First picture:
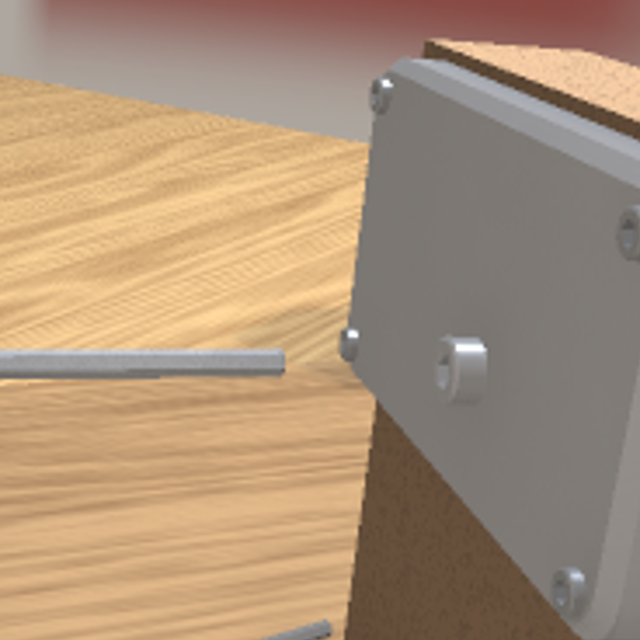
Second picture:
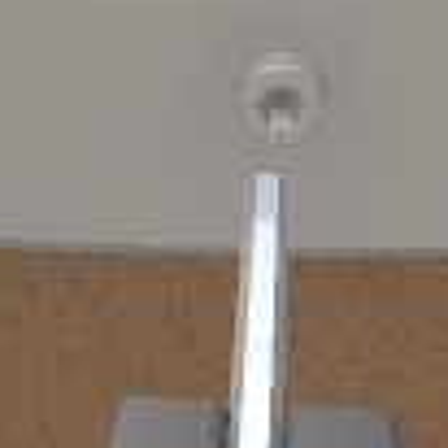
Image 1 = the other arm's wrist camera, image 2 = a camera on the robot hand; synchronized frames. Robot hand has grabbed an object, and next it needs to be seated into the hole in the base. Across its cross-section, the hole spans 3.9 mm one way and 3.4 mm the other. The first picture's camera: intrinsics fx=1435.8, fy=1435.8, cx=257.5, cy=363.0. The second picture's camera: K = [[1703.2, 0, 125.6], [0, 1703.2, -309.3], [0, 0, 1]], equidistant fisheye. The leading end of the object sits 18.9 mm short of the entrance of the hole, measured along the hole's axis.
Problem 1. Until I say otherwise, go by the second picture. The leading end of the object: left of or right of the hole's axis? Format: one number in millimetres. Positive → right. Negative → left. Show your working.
Leading end at (267,189), hole at (280,107)
Gap along the axis ≈ 18.9 mm
Pushed straight in, it lands at (272,104)
Its miss has a component of 9.0 px left
Scale that way ≈ 11.52 px/mm
Offset = 9.0 / 11.52 = 0.8 mm
Final answer: -0.8
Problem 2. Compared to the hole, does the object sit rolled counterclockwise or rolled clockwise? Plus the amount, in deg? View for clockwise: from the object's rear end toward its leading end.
Hard to tell from this view: somewhere between 6° clockwise and 24° counterclockwise. I'd look again from closer, or from another side.
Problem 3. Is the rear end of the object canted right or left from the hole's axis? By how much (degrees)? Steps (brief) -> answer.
Leading end at (267,189)
30 mm back along its center line: (256,393)
If it were straight, that would be at (255,382)
The difference has a component of 1.8 px right
At about 16.68 px/mm, that's 1.8 / 16.68 = 0.1 mm
Its rear end leans asin(0.1 / 30) = 0° that way
Final answer: 0°
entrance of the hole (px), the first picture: (442,370)
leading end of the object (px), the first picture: (282,362)
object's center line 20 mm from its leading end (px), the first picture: (104,364)
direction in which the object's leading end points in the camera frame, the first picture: [0.97, -0.01, 0.24]
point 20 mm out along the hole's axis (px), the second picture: (277,199)
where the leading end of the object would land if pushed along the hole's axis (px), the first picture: (440,365)
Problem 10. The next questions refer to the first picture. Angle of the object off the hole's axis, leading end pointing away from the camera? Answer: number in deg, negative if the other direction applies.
0
